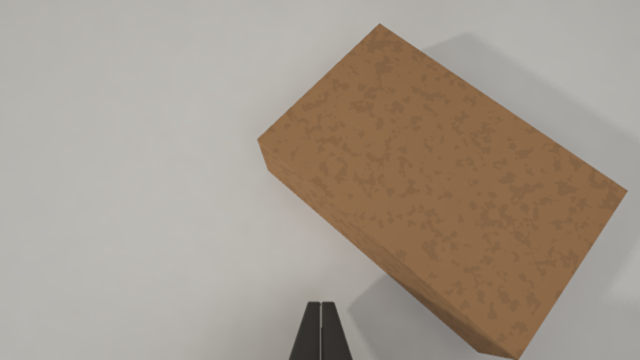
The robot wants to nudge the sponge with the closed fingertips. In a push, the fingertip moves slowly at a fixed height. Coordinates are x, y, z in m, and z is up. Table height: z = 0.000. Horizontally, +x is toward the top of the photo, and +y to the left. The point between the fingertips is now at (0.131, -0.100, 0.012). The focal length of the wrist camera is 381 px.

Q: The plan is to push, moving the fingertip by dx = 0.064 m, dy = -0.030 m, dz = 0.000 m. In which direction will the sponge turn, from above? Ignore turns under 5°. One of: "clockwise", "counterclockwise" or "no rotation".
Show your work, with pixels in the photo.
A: The push goes from (321, 311) to (398, 132).
In the photo, it goes mostly up.
The center of mass is at (426, 179).
The push's line passes left of the center of mass.
Pushing up, left of the center of mass, turns it clockwise.
Answer: clockwise
